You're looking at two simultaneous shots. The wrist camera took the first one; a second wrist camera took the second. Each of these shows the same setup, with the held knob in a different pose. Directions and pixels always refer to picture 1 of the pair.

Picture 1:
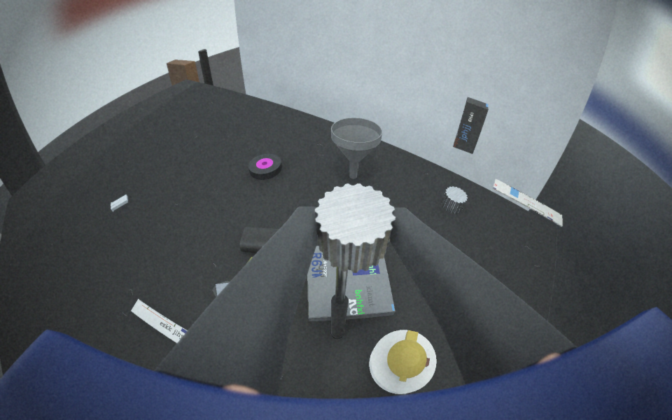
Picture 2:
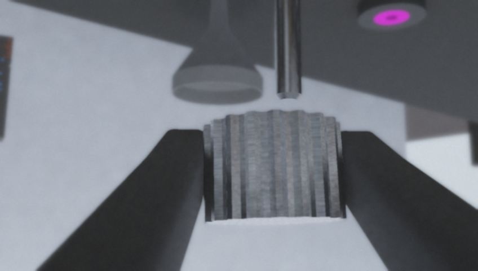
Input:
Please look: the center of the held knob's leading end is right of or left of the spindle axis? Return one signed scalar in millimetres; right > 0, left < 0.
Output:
3.8
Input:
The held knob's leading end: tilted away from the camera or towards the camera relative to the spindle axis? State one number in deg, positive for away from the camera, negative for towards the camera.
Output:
3
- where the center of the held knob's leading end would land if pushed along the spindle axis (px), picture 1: (352, 250)
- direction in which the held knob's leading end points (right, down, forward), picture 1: [0.01, 0.65, 0.76]
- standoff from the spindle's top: 6.0 mm

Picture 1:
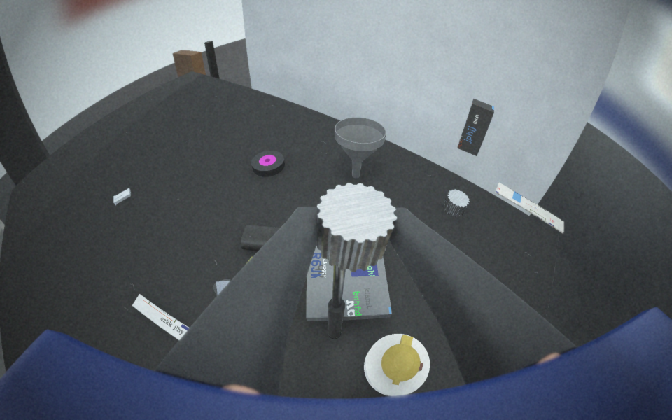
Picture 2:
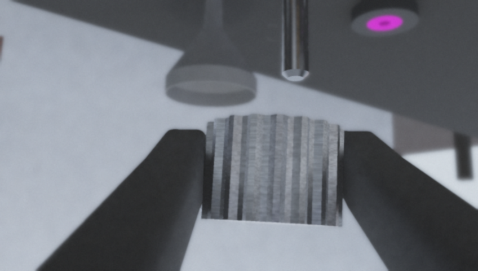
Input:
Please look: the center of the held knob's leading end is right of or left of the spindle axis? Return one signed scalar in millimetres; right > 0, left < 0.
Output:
3.9
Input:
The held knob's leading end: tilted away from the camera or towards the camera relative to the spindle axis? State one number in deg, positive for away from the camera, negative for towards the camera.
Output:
-1
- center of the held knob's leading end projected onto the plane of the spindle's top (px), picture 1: (349, 255)
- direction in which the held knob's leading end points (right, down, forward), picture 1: [-0.06, 0.68, 0.73]
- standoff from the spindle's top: 10.5 mm

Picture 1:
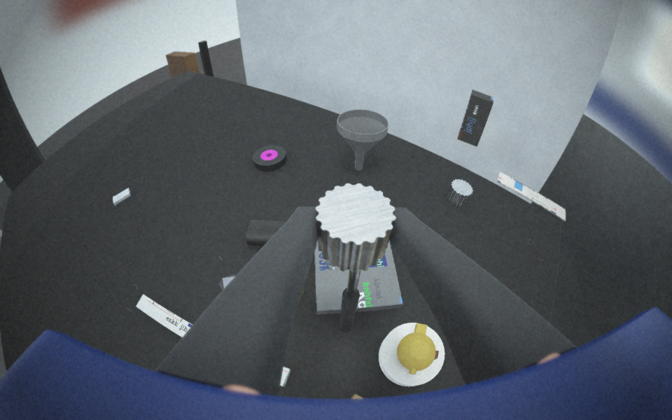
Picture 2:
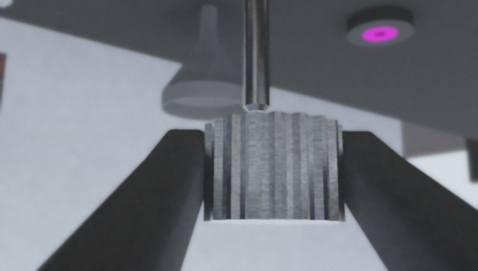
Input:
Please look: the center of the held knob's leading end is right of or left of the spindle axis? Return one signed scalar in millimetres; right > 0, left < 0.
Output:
-3.1
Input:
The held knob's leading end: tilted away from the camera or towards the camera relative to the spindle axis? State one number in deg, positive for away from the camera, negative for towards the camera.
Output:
0
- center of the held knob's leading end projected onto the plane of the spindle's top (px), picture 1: (351, 246)
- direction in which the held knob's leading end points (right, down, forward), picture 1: [-0.02, 0.66, 0.75]
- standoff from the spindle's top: 3.9 mm

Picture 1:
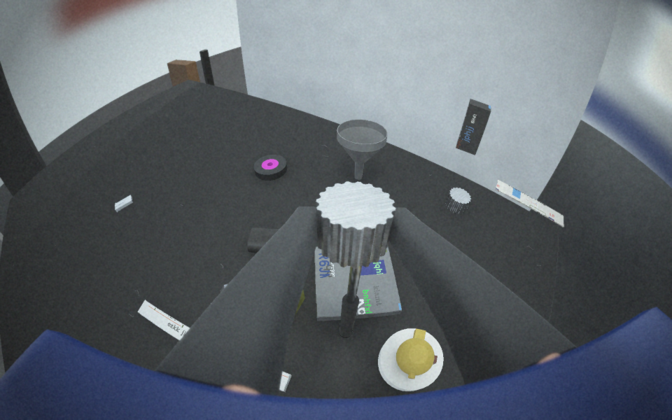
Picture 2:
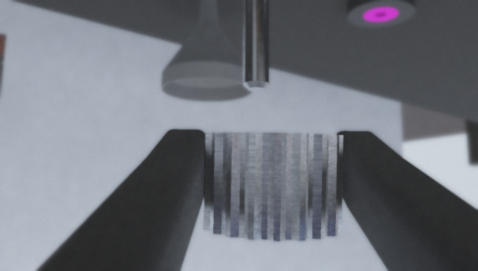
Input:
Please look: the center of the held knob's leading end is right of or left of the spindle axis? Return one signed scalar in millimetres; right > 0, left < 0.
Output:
-3.0
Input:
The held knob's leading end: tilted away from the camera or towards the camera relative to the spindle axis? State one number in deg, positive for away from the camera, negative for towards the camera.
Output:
-9
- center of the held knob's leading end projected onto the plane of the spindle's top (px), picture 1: (351, 255)
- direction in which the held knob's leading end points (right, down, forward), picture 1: [-0.03, 0.79, 0.62]
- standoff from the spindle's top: 10.4 mm
